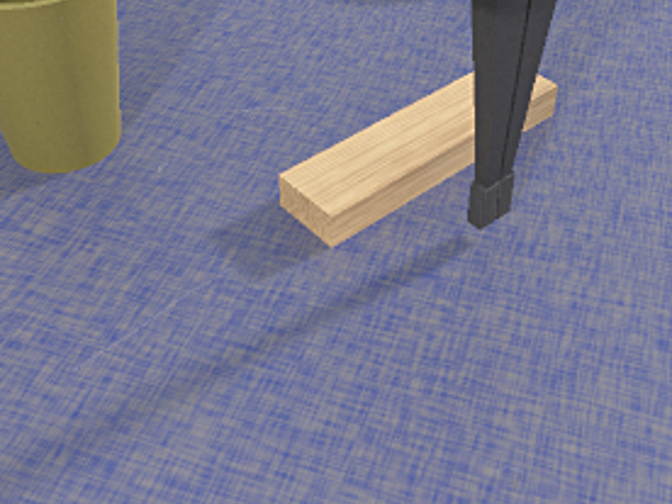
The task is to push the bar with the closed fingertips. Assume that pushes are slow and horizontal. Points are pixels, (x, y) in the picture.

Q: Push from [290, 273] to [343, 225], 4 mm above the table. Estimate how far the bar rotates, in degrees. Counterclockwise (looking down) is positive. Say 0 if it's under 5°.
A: 0
